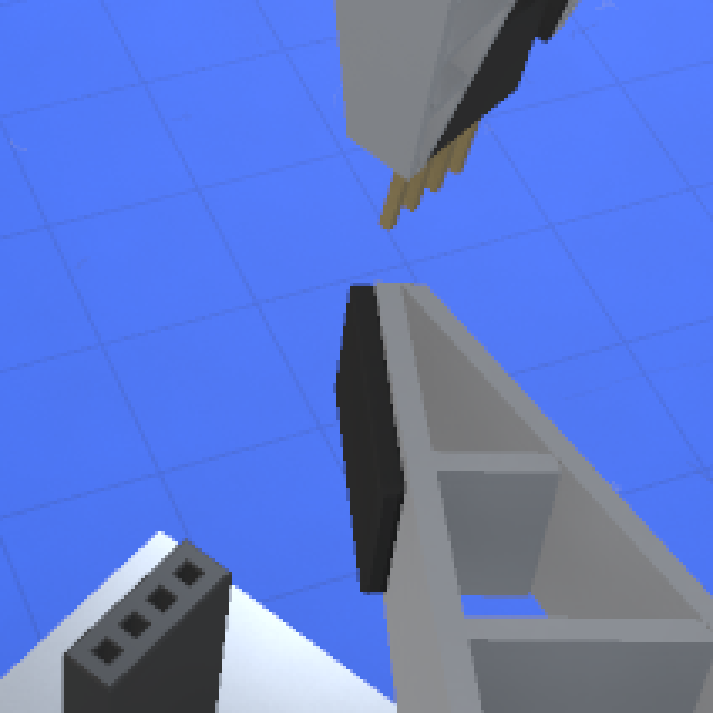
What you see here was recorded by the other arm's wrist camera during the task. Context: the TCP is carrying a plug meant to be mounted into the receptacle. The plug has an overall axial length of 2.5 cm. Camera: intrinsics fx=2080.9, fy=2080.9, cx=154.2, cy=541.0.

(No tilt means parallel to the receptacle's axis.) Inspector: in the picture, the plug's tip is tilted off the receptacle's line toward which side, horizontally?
Left
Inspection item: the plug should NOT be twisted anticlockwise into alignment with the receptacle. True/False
True
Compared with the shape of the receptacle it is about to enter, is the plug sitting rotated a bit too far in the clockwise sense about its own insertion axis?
No
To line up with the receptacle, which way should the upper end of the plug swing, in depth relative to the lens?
Toward the lens
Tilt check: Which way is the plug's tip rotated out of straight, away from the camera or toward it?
The tip is rotated 9° toward the camera.
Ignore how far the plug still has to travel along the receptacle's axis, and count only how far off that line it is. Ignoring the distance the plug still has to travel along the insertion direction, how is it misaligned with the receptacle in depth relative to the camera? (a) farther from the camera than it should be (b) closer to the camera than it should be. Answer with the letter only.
a
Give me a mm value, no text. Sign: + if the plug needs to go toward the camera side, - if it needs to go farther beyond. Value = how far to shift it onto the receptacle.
36.7
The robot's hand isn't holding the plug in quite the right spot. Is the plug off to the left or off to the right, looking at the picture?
It's off to the right.
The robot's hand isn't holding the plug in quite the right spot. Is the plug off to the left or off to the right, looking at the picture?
It's off to the right.
